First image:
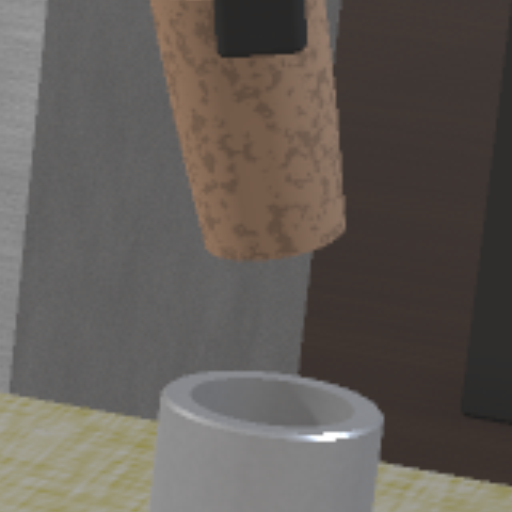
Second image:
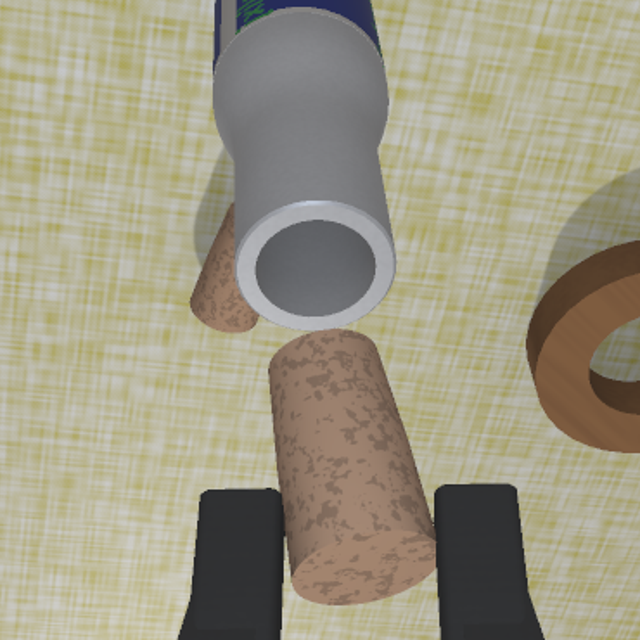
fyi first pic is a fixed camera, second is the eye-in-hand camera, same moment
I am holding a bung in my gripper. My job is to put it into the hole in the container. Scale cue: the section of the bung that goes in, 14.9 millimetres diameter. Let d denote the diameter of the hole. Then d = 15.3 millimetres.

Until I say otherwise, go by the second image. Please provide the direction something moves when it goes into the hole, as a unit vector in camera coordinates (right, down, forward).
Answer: [-0.08, -0.54, 0.84]

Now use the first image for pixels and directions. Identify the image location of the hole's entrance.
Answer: (272, 401)

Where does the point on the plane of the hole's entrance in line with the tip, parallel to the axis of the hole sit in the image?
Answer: (256, 400)

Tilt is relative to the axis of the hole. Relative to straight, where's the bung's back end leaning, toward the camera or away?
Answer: It's leaning toward the camera.

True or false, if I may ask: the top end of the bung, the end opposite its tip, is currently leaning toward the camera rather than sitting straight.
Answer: True

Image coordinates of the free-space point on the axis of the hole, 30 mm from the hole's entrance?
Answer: (307, 93)

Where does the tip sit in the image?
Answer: (275, 234)

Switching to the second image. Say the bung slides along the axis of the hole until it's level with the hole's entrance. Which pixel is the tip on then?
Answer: (316, 279)

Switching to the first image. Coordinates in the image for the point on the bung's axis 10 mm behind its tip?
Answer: (259, 135)

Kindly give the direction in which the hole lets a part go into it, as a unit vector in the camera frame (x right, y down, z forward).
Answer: [-0.05, 0.96, 0.27]

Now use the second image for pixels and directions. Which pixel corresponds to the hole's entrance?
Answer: (315, 269)

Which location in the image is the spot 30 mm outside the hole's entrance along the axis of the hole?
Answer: (330, 437)

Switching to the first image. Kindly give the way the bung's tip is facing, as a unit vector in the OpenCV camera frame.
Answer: [0.21, 0.93, 0.31]

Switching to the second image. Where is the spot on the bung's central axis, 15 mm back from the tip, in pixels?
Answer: (347, 475)

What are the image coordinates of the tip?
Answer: (323, 363)

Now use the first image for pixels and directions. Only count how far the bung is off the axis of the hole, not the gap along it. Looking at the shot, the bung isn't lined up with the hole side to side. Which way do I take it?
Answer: Right

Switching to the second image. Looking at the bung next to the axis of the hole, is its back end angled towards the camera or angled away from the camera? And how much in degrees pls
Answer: 14 deg away

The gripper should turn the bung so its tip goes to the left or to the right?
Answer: So the tip goes to the right.

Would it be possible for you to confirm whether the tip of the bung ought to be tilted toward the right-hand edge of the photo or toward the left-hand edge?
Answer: It ought to be tilted toward the right-hand edge.
